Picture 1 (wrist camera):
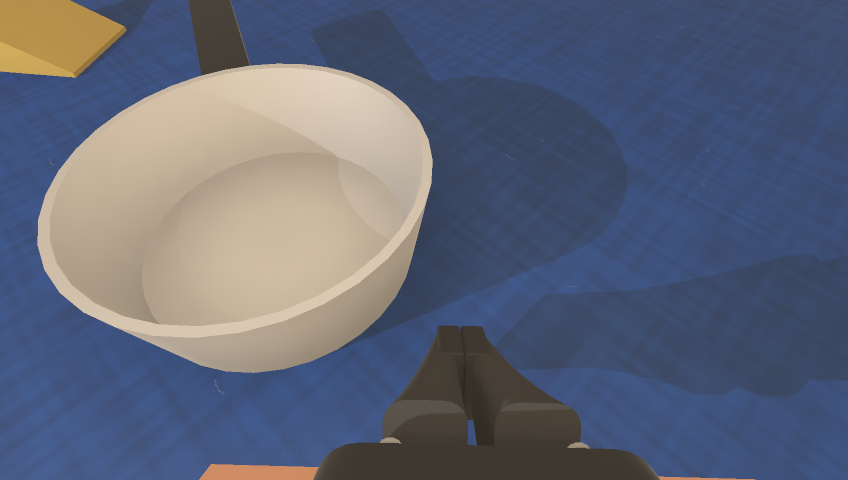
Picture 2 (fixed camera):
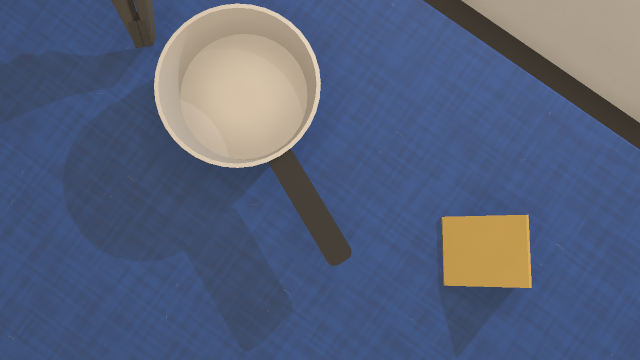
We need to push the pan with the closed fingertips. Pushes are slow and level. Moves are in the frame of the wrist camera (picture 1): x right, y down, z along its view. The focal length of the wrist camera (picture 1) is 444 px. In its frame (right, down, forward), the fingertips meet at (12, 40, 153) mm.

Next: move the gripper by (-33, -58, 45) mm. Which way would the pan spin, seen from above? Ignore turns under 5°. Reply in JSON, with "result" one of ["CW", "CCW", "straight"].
{"result": "CCW"}
